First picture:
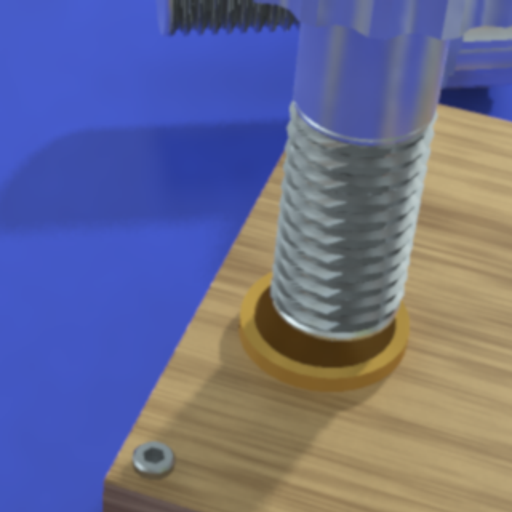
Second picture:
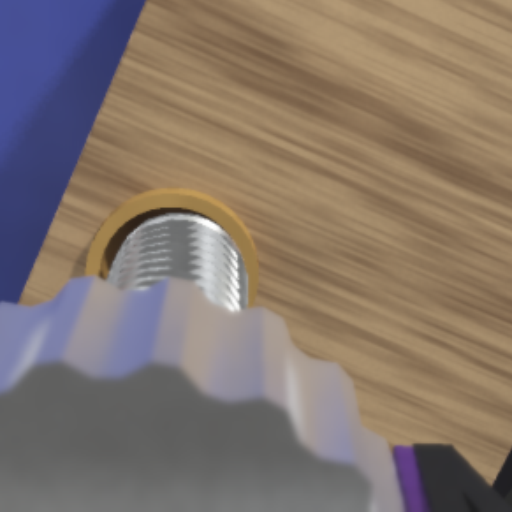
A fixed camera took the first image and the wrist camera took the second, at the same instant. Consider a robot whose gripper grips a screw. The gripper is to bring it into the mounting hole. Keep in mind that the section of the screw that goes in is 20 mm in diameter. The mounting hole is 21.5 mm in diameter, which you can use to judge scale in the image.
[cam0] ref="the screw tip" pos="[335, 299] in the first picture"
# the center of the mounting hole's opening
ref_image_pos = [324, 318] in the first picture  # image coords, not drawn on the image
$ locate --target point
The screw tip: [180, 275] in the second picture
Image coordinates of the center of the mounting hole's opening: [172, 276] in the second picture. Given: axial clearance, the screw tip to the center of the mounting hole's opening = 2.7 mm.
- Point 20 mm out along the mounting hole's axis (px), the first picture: [339, 215]
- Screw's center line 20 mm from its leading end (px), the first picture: [350, 195]
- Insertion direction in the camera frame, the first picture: [-0.01, 0.67, 0.74]
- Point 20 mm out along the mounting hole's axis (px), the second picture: [160, 332]
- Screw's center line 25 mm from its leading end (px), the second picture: [166, 349]
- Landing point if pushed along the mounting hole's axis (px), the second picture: [181, 268]
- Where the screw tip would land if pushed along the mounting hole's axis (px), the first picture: [333, 312]
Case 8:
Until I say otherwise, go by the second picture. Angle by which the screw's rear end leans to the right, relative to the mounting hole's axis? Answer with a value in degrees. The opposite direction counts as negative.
0
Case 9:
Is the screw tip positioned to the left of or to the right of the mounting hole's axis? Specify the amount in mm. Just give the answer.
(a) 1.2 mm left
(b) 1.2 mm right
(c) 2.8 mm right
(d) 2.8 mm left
b
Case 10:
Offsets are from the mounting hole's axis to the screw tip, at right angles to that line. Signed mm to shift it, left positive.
1.2 mm
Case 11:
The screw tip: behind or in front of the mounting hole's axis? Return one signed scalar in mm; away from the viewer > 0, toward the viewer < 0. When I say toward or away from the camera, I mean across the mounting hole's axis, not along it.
-1.5
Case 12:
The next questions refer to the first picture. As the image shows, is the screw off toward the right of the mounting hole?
Yes
